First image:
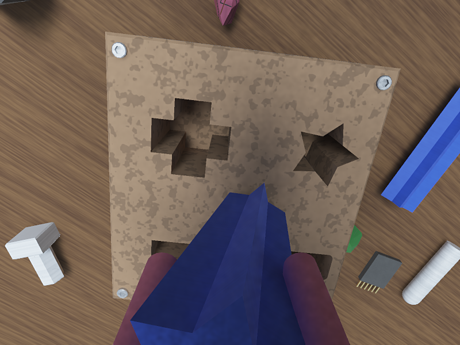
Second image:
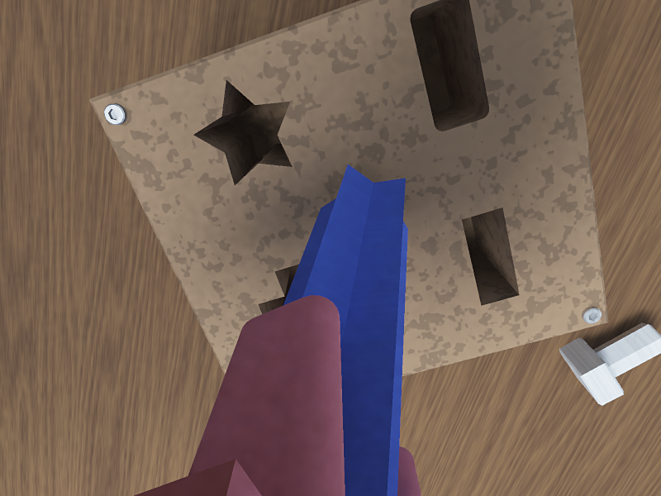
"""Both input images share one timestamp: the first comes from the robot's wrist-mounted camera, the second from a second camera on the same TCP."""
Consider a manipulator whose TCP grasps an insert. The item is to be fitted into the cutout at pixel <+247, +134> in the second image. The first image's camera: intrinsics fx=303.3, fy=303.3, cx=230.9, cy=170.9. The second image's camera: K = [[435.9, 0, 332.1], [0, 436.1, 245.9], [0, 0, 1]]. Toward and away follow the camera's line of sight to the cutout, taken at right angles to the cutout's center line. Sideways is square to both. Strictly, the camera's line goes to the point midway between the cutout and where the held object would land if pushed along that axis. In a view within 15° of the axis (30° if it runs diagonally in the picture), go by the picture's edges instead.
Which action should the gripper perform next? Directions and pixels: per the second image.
Tilt the insert's tail end 9 degrees right and 13 degrees up in the image, pivoting on its tip. Roll it 7 degrees clockwise, as seen from its tail end. Shift the insert 31.0 mm left and 16.9 mm up in the image. Then slide it straight in.
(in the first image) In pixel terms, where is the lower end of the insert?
(254, 210)
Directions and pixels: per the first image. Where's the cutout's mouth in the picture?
(324, 154)
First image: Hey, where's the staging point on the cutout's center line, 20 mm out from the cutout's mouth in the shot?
(341, 172)
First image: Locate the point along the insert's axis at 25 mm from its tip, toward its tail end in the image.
(249, 230)
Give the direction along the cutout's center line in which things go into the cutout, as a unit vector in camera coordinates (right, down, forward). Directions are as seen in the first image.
[0.00, -0.35, 0.94]
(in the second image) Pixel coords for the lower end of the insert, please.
(367, 206)
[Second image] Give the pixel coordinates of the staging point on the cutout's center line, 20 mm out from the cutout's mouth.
(230, 145)
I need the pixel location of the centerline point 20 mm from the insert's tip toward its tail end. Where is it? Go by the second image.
(358, 249)
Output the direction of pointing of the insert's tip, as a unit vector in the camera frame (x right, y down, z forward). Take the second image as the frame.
[0.16, -0.55, 0.82]
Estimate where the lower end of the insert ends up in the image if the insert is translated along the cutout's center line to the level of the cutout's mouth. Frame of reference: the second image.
(365, 198)
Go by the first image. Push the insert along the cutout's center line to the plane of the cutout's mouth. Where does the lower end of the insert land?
(252, 202)
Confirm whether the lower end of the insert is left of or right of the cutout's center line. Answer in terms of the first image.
Left
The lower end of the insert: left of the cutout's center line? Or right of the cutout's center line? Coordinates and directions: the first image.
Left
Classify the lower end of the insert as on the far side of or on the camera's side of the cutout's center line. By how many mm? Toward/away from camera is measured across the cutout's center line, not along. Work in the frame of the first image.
6.6 mm to the far side
